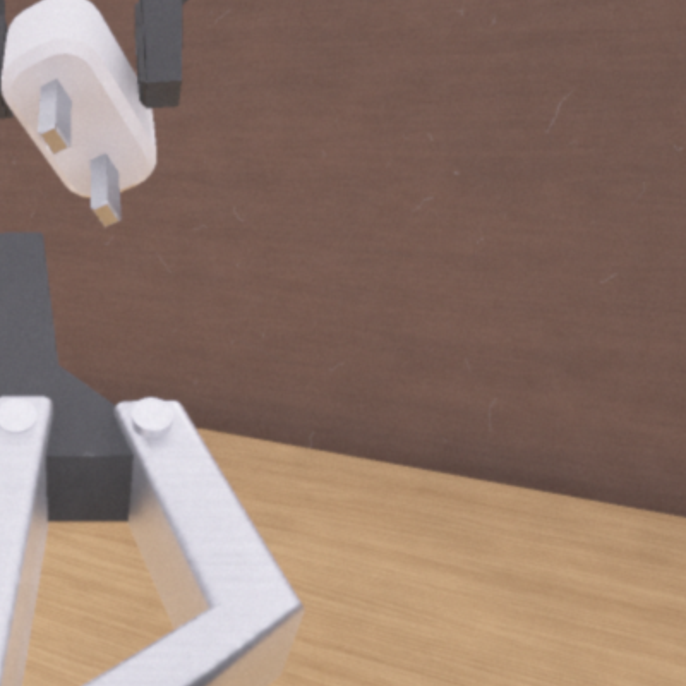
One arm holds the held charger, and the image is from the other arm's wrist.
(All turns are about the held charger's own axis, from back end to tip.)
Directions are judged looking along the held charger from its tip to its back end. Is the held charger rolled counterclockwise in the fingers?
yes
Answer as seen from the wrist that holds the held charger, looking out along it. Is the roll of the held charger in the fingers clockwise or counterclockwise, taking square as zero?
clockwise
